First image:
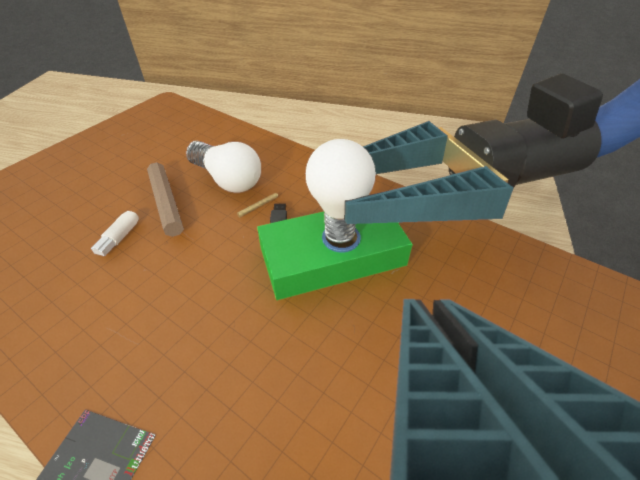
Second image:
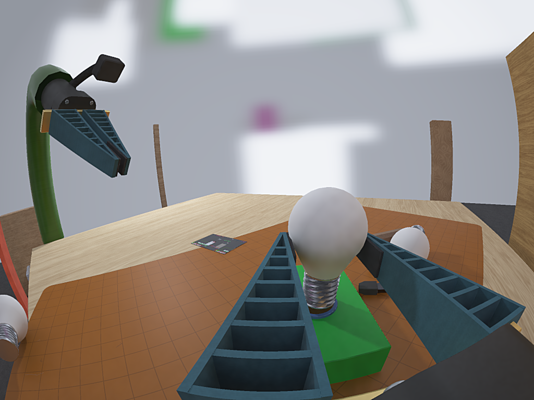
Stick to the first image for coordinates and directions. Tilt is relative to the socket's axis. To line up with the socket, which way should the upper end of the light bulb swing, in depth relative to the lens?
Toward the lens

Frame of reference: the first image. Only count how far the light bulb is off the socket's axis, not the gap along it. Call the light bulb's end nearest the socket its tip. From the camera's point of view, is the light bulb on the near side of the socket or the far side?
The far side.

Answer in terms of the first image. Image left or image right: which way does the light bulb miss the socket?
Image left

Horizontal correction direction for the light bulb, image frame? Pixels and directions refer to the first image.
right

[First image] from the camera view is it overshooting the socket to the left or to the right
to the left

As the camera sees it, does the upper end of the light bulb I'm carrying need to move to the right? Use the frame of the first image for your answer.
Yes

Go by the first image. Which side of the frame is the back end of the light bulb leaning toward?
Left
